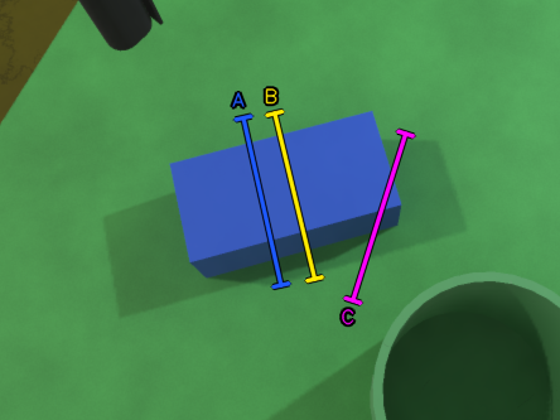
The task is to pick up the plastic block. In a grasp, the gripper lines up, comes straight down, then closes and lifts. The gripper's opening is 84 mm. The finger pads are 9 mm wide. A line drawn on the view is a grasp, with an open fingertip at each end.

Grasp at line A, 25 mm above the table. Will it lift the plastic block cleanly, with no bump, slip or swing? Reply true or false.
true
